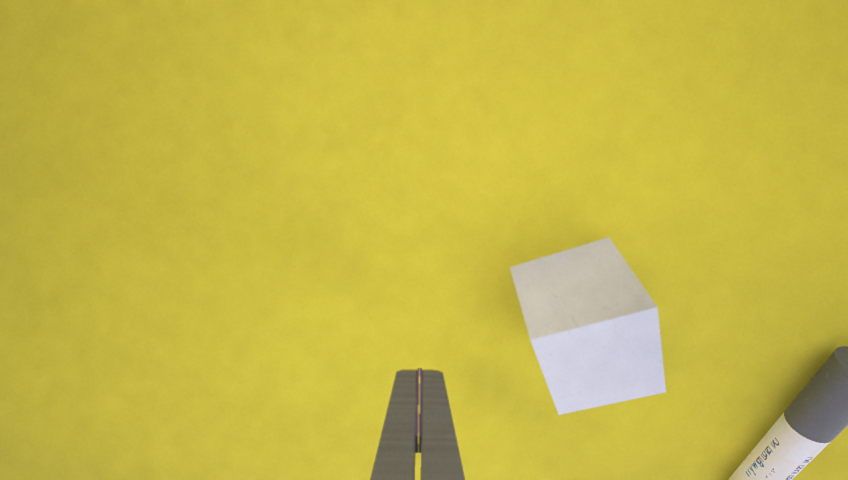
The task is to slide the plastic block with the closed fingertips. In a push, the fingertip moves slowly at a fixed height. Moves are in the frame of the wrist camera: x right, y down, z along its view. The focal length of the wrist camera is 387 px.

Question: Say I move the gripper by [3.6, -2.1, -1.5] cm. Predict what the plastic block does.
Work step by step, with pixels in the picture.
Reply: The push goes from [419, 376] to [546, 318].
In the picture, it goes mostly right.
The center of mass is at [583, 326]. Projected to the push's height, it's at [592, 346].
The push's line passes above the center of mass.
Pushing right, above the center of mass, turns it clockwise.
Answer: It slides, and turns clockwise by about 25° (seen from above).

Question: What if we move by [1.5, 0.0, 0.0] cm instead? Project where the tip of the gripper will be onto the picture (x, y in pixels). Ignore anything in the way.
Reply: [465, 376]

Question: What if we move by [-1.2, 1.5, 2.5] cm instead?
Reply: [388, 393]

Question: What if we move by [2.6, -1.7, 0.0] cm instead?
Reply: [499, 322]

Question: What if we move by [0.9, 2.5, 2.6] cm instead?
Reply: [444, 417]

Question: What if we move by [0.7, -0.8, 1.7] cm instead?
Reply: [440, 337]
